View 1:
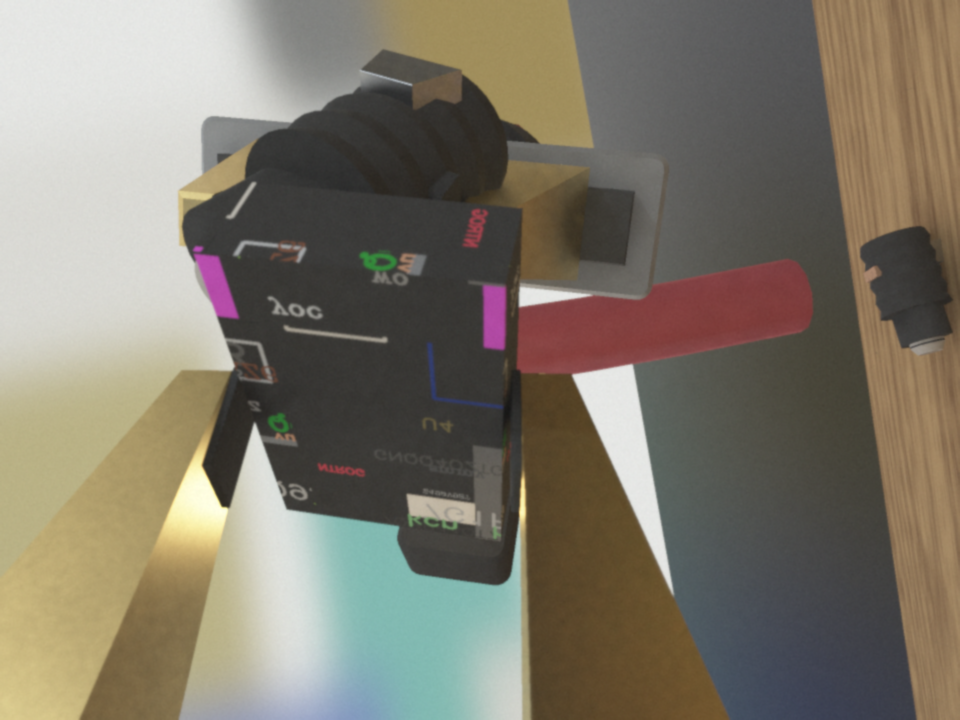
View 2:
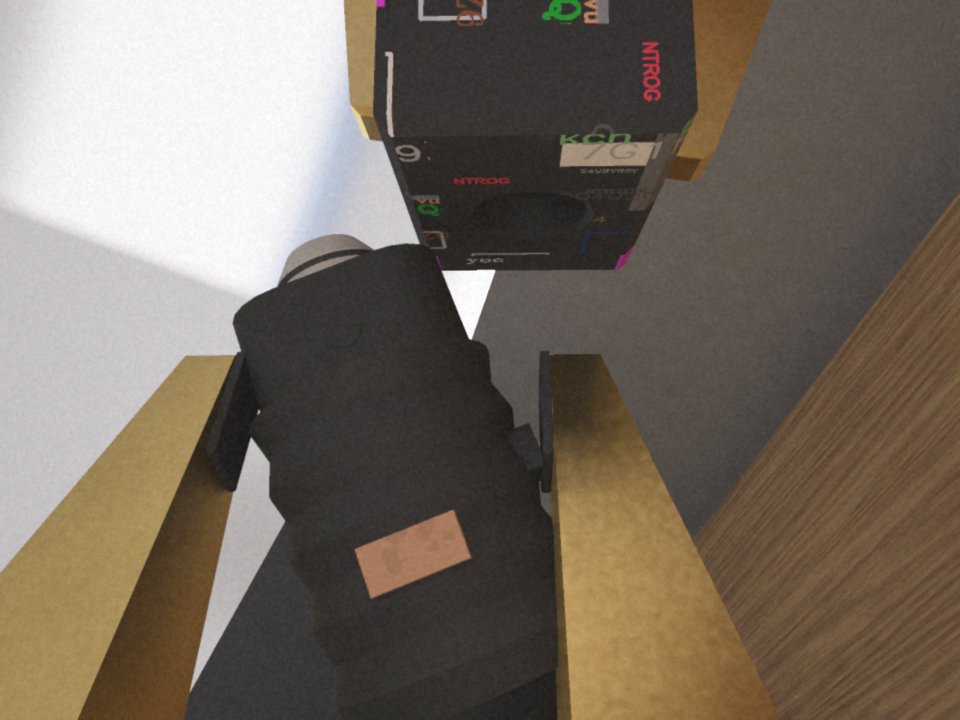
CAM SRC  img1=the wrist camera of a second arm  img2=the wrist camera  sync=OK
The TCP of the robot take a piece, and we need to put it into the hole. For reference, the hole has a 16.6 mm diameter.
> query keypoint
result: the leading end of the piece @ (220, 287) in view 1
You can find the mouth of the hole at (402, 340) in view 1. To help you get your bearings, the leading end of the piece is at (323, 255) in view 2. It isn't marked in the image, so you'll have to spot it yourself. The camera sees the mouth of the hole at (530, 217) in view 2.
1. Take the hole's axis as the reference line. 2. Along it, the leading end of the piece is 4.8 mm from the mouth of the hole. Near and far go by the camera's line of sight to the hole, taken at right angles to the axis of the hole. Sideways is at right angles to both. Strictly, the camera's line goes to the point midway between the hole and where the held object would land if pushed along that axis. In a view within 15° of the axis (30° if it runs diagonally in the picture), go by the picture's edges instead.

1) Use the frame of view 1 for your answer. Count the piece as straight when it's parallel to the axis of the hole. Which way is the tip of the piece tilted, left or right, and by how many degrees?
Left, 22 degrees
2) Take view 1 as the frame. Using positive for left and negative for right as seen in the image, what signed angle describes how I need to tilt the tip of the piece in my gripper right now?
-22°
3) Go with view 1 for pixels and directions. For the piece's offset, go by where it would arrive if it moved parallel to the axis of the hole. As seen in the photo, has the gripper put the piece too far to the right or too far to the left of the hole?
It has put it too far to the left.
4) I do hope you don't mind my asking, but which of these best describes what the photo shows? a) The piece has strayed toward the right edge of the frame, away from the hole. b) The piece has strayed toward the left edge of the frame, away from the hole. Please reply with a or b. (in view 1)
b
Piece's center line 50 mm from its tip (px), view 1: (406, 165)
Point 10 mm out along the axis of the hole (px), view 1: (417, 296)
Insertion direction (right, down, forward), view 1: [-0.17, 0.72, -0.68]
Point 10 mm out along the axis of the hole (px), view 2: (530, 284)
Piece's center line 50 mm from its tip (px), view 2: (441, 583)
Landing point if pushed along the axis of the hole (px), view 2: (324, 224)
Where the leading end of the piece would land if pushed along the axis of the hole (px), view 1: (208, 308)
